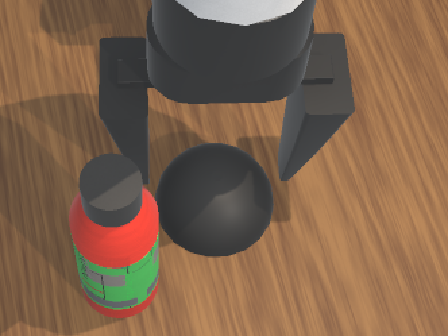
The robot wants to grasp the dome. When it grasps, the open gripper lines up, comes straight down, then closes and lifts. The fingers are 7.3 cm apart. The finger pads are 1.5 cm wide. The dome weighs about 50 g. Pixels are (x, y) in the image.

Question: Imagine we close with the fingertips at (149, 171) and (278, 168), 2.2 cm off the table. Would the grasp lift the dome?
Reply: No.
